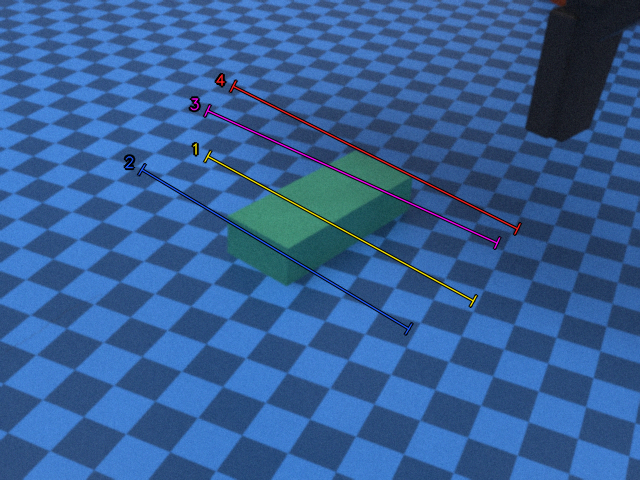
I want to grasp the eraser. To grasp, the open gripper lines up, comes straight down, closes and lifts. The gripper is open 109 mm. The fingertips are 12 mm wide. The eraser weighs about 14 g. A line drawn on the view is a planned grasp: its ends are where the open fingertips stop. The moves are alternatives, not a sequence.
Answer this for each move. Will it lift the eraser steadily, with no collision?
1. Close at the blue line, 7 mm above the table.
Yes
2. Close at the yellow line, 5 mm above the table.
Yes
